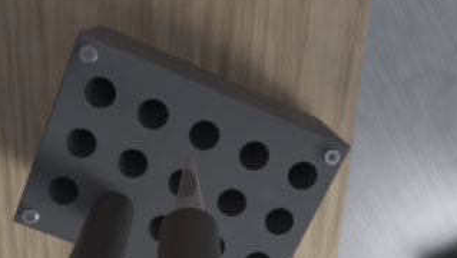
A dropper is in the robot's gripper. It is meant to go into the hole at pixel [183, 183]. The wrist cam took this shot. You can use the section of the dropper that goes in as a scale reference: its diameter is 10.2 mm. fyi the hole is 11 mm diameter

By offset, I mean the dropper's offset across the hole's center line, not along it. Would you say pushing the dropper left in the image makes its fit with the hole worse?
No

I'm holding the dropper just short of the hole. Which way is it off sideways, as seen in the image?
Right.

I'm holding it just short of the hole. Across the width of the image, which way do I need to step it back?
To the left.

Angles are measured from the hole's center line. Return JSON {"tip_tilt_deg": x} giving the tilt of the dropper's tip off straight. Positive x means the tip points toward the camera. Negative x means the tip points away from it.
{"tip_tilt_deg": 13}

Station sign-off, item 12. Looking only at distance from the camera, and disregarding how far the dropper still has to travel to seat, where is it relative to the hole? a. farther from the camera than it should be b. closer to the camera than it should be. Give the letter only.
b
